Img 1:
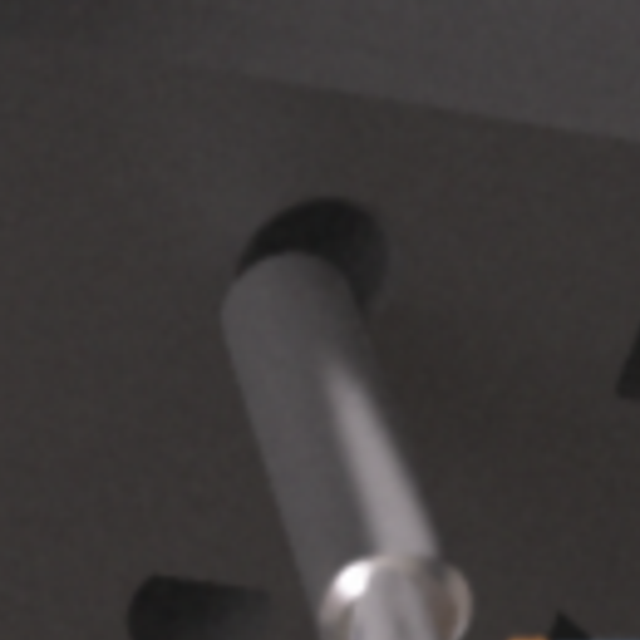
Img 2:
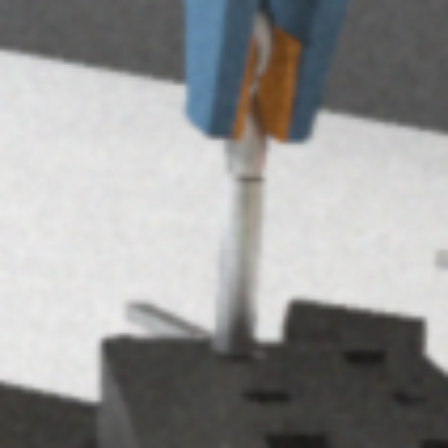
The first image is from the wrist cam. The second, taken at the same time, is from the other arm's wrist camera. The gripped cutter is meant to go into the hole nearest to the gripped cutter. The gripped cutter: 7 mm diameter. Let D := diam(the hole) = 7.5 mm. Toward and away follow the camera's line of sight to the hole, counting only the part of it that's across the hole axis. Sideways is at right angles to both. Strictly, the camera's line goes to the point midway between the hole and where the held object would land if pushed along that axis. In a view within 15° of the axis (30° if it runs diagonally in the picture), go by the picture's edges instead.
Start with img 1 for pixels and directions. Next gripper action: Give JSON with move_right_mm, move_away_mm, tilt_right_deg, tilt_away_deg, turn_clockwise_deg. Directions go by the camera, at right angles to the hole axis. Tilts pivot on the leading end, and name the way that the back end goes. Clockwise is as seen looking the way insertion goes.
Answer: {"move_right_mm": 2.3, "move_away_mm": -0.8, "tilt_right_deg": -1, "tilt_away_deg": 1, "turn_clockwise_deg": 0}
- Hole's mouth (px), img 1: [320, 271]
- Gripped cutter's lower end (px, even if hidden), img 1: [284, 305]
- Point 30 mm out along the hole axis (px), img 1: [435, 604]
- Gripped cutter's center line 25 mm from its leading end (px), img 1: [378, 570]
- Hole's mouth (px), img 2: [240, 354]
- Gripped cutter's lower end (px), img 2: [234, 353]
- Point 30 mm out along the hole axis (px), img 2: [251, 174]
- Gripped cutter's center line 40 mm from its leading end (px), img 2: [248, 104]
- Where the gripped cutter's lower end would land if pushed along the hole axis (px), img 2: [233, 357]
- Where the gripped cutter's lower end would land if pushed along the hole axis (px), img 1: [282, 298]
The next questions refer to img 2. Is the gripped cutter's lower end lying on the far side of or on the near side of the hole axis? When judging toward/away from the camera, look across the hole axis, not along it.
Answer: Near side
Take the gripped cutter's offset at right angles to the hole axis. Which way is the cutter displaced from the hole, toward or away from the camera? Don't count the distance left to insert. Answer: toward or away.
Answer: toward
